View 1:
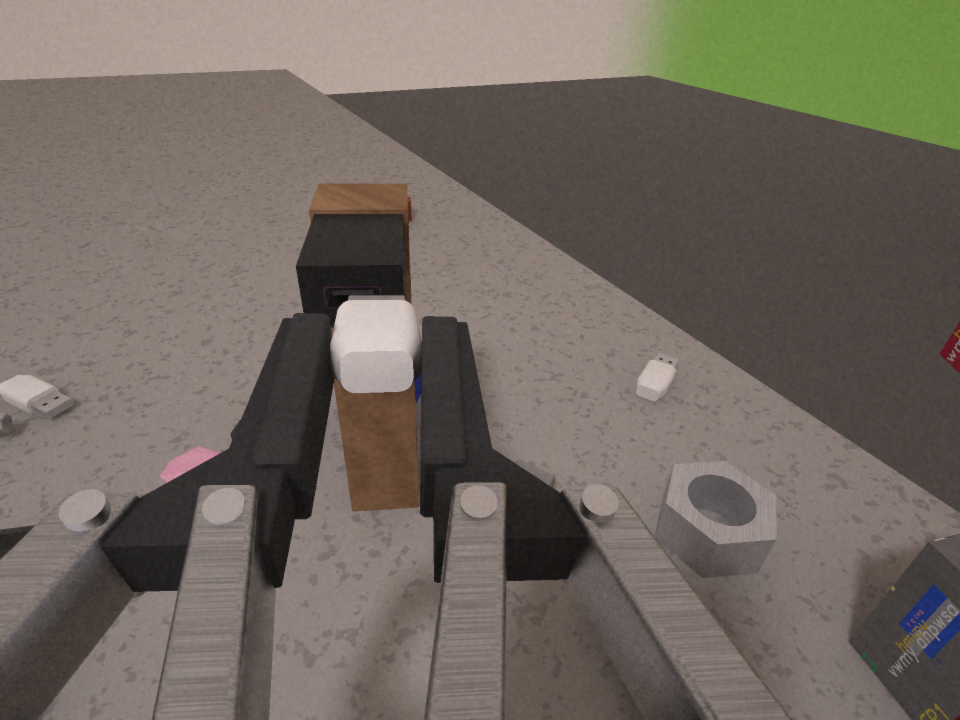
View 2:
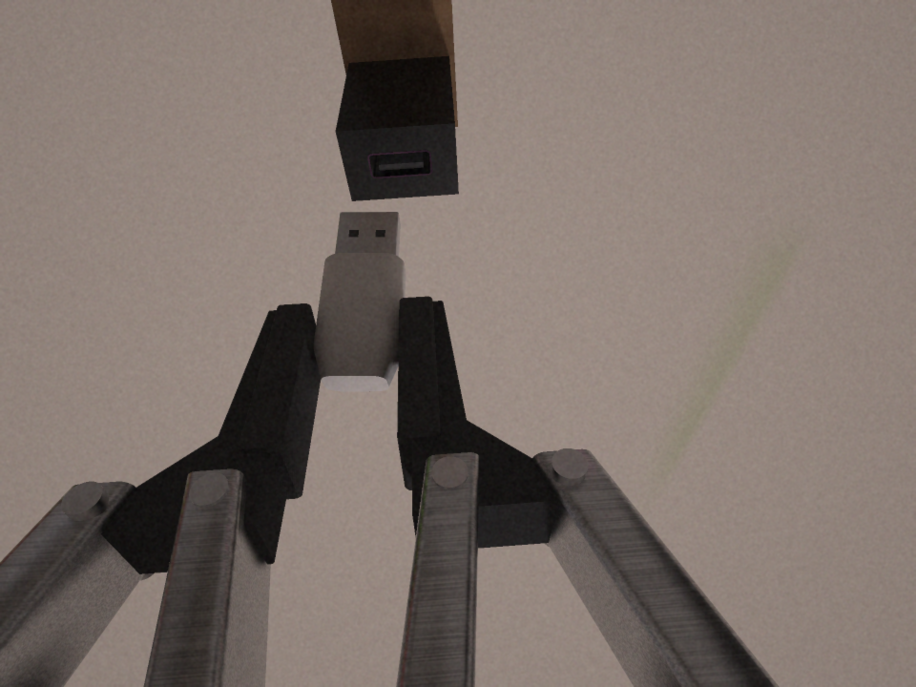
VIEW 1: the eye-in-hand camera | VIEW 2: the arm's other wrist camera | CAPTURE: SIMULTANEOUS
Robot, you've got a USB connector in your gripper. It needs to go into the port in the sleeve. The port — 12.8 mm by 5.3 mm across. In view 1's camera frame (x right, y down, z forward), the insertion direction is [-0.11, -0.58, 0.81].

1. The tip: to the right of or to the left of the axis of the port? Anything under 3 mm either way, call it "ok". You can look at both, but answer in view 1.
right

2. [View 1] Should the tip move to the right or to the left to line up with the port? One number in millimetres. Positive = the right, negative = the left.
-5.5

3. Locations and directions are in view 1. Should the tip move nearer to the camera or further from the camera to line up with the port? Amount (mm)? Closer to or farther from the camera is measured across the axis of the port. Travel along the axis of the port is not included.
further, 5.7 mm

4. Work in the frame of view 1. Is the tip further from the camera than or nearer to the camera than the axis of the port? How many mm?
nearer, 5.7 mm

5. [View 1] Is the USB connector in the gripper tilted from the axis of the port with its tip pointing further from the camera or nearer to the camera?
further

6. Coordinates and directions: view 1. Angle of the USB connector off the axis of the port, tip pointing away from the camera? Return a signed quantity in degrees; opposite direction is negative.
+13.4

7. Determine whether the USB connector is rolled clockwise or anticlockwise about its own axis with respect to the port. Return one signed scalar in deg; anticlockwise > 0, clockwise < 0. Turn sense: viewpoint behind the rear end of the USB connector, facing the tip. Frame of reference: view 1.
-2.1
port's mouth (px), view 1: (353, 297)
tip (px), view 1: (376, 305)
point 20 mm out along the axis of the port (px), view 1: (345, 343)
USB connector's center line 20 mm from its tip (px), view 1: (377, 336)
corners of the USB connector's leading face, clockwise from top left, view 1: (348, 295), (404, 295), (404, 314), (349, 315)
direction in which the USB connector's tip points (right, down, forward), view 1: [-0.17, -0.38, 0.91]
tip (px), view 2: (370, 218)
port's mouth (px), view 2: (400, 164)
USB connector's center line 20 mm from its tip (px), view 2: (363, 301)
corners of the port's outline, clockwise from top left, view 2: (368, 155), (429, 151), (431, 173), (372, 177)
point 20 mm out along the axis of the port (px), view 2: (398, 222)
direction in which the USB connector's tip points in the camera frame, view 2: [0.00, -0.89, 0.45]
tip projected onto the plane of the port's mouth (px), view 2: (374, 185)
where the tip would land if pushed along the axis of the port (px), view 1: (379, 279)

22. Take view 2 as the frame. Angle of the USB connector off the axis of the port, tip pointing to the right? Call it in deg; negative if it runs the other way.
+0.5
